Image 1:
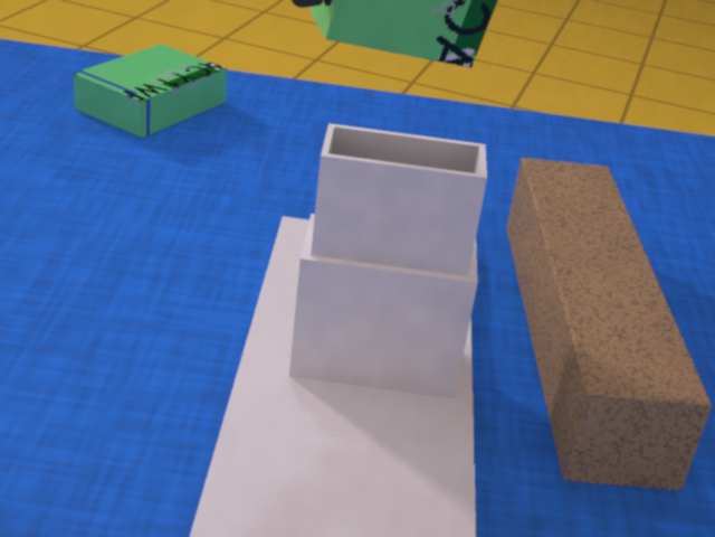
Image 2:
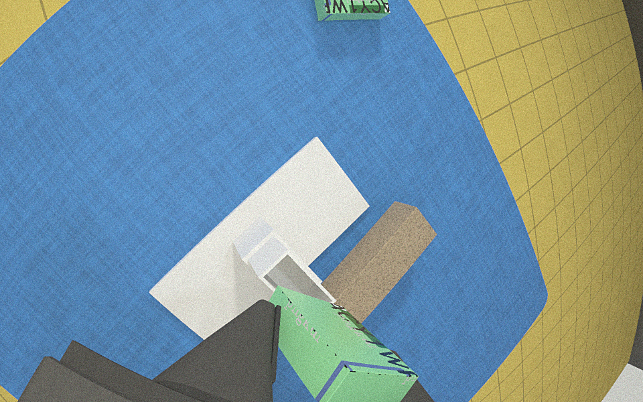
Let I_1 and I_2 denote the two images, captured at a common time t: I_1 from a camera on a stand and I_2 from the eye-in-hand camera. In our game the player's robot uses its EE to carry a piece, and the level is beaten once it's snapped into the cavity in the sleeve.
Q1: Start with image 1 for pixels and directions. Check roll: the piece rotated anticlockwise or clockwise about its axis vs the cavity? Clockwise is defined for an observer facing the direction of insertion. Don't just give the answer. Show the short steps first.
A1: Across its leading end, its midline runs from (317, 25) to (460, 54)
Matched to the cavity, that would run from (315, 15) to (465, 65)
So it's rolled about 20° anticlockwise
Answer: Anticlockwise

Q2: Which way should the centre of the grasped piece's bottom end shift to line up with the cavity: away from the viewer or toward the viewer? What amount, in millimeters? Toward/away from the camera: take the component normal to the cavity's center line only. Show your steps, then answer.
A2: Image 1: leading end at (390, 40), cavity at (405, 149)
Image 2: leading end at (303, 312), cavity at (299, 290)
Let g be the gap along the axis, d the offset away from image 1's camera, and s the offset to the right in image 1
s ≈ -5.9 mm
In image 1 it looks 20.4 mm out along the axis: 0.91 g + 0.42 d + 0.01 s = 20.4
In image 2 it looks -3.9 mm across the axis (right is positive): 1.0 d + 0.07 s = -3.9
Solving: g = 24.1 mm, d = -3.5 mm
Answer: Away, 3.5 mm

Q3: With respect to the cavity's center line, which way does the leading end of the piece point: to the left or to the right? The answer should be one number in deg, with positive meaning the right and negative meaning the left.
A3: -11
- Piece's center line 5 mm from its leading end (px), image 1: (399, 16)
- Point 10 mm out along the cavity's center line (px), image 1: (412, 105)
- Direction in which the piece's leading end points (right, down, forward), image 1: [-0.30, 0.81, 0.51]
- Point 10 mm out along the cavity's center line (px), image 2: (307, 299)
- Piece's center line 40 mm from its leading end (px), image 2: (370, 386)
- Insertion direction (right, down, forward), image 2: [-0.37, -0.15, 0.92]
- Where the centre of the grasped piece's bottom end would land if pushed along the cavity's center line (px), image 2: (284, 286)
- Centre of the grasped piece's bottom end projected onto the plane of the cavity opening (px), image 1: (376, 153)
